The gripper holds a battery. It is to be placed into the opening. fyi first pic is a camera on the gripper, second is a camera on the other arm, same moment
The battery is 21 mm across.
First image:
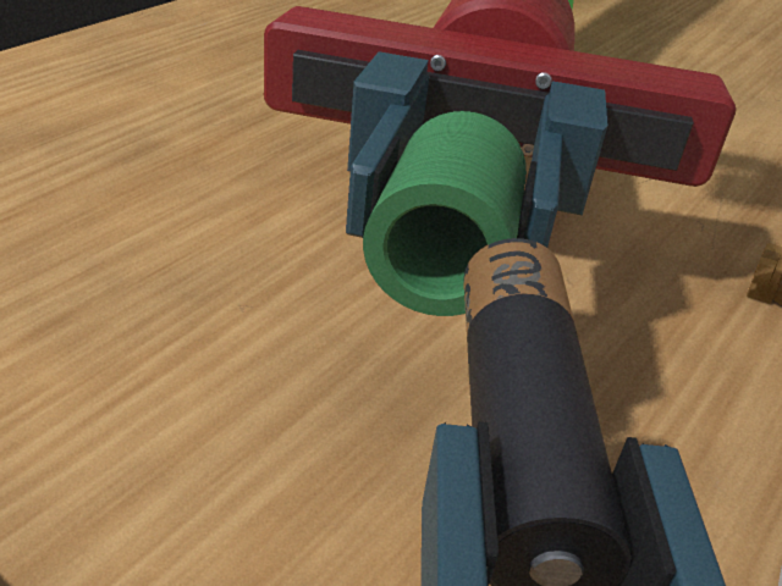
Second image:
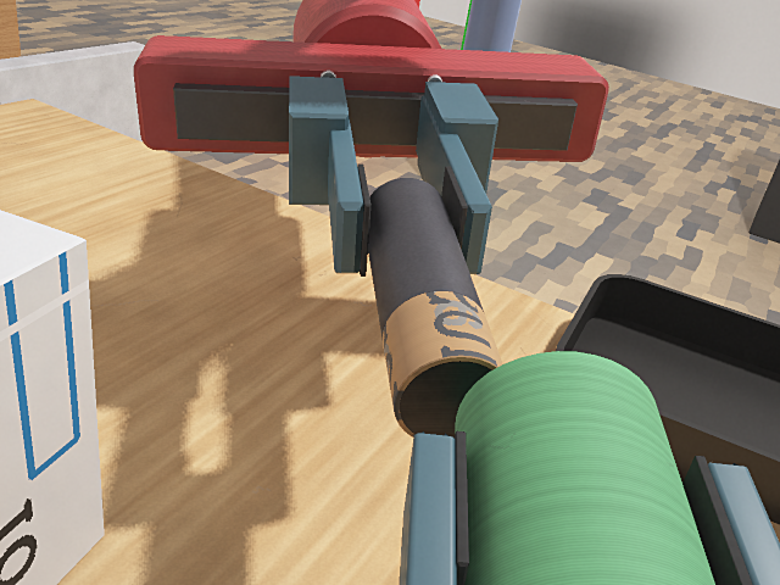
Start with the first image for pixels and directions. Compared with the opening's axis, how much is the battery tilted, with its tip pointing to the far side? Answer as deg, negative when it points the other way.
-1.4
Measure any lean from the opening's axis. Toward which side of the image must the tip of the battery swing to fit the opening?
Right
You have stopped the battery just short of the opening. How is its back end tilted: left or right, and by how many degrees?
Right, 9.9°
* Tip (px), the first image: (512, 278)
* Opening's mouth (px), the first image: (436, 253)
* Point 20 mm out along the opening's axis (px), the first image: (420, 302)
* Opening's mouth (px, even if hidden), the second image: (554, 428)
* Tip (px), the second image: (453, 403)
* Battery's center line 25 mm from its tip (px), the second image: (431, 319)
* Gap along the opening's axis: 3.7 mm
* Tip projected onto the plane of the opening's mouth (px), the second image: (453, 418)
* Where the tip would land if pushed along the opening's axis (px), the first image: (513, 269)
